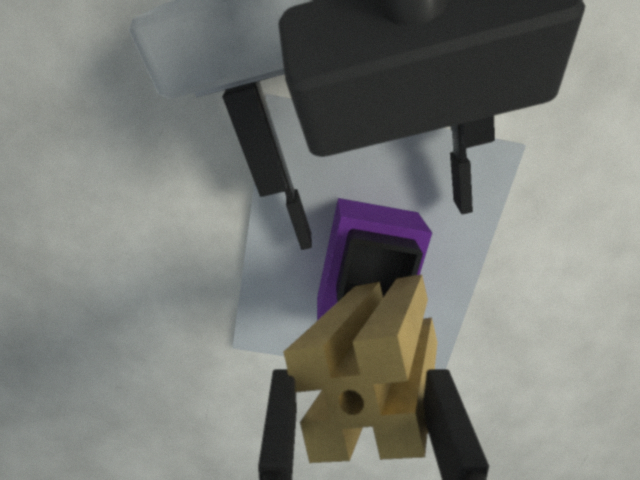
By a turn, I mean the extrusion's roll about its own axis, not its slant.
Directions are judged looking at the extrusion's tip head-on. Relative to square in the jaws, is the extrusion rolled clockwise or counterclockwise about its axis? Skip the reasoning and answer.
clockwise

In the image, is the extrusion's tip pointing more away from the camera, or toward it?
away
